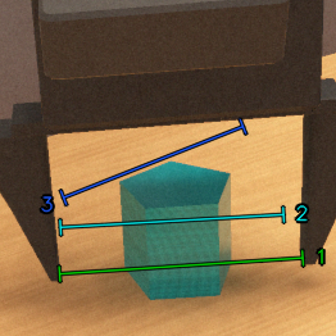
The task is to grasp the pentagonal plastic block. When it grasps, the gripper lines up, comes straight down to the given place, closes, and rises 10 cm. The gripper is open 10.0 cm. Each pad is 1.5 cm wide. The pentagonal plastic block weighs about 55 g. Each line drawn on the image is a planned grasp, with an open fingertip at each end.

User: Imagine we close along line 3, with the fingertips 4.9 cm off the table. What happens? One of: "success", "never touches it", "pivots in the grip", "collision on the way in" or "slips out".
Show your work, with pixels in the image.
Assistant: Open fingertips: [63, 197] and [243, 126]
Way in: clear.
Between the pads: nothing. They close 0.6 cm short of it.
Answer: never touches it
